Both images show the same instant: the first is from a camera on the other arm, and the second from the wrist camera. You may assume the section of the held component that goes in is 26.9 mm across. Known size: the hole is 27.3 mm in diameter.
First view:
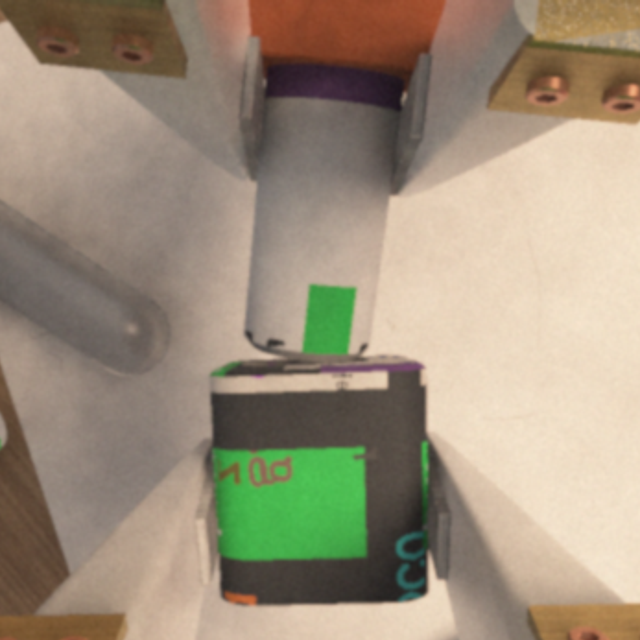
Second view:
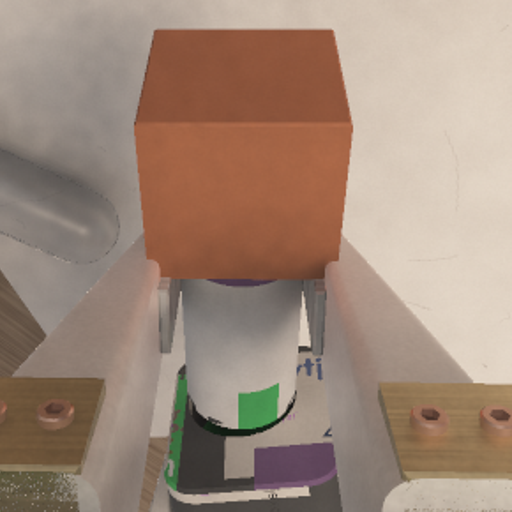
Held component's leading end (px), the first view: (305, 349)
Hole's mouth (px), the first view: (305, 361)
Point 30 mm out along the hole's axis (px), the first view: (300, 217)
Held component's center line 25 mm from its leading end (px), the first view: (318, 229)
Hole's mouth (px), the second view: (242, 396)
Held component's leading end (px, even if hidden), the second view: (241, 389)
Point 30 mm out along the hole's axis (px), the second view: (224, 300)
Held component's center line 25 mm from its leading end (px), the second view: (241, 319)
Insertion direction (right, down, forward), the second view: [0.15, 0.86, 0.48]
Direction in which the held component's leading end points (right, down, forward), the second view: [0.01, 0.78, 0.62]
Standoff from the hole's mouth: 2.6 mm
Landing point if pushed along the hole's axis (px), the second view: (242, 396)
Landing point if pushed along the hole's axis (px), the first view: (305, 361)
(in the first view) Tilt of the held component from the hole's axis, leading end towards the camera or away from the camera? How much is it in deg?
9° away
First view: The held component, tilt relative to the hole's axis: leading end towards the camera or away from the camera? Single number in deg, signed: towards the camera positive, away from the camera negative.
-9
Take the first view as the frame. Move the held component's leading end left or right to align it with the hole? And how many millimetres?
0.1 mm left
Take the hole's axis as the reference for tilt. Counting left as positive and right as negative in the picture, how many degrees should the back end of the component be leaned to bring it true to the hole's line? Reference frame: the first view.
8°
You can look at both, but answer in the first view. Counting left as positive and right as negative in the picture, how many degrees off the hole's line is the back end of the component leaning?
-8°
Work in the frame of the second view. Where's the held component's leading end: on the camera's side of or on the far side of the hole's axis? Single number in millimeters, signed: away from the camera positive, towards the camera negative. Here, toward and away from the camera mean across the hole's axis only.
0.0
